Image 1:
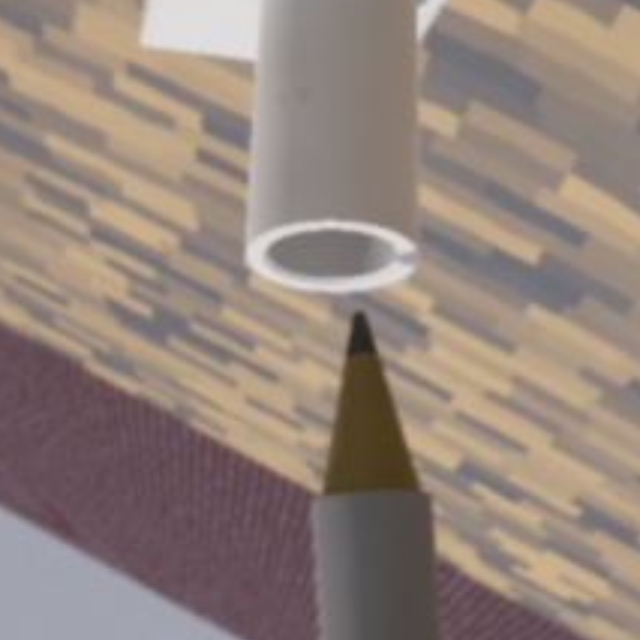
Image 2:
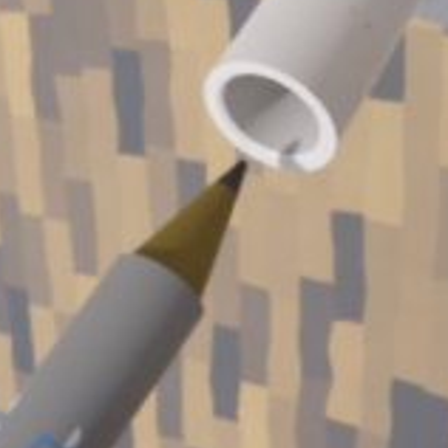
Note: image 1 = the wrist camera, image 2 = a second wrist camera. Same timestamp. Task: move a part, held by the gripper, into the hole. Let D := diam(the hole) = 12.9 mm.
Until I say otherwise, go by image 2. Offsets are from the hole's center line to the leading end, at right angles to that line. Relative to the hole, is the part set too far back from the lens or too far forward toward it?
Too far back from the lens, 3.3 mm.
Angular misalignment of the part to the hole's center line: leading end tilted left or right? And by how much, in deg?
0 degrees
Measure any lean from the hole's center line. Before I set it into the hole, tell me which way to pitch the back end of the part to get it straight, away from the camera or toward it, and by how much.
Toward the camera by 6°
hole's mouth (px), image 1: (332, 258)
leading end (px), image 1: (359, 312)
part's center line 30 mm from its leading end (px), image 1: (379, 615)
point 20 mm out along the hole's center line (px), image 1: (329, 453)
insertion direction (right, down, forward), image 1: [0.00, -0.99, 0.15]
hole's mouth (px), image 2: (269, 118)
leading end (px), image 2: (244, 162)
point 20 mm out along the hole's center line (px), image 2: (187, 242)
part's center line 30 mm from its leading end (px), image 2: (104, 366)
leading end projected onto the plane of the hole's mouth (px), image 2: (262, 133)
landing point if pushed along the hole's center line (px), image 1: (359, 266)
